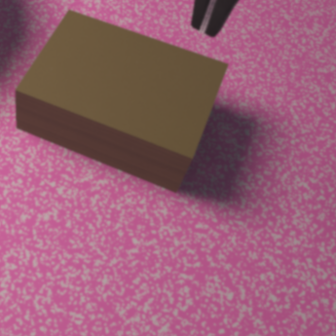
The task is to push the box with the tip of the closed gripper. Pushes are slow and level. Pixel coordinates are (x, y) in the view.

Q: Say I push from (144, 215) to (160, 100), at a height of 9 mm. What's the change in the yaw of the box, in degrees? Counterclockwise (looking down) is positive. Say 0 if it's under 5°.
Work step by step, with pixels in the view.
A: In the view, it goes mostly up.
The center of mass is at (120, 96). Projected to the push's height, it's at (118, 104).
The push's line passes right of the center of mass.
Pushing up, right of the center of mass, turns it counterclockwise.
Answer: 36
